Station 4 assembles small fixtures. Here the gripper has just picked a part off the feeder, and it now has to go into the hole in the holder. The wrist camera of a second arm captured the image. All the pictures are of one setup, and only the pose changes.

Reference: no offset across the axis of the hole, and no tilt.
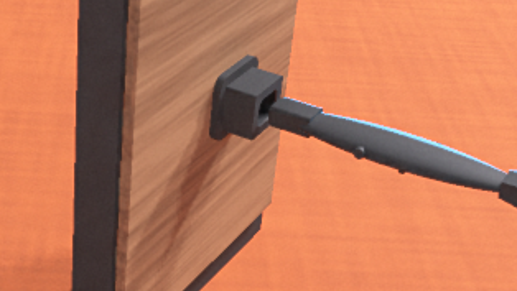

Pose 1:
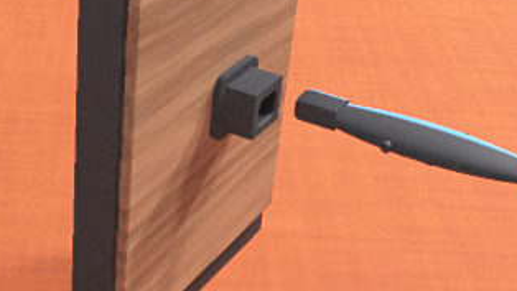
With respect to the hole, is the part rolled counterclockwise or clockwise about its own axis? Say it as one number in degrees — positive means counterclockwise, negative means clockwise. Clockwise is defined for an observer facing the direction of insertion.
4
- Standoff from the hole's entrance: 5.3 mm

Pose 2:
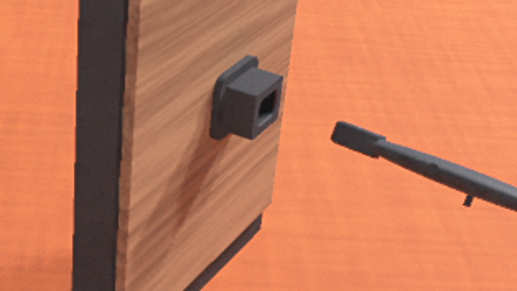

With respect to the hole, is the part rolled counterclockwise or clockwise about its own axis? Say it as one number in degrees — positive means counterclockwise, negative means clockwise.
-28
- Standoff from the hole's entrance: 15.5 mm
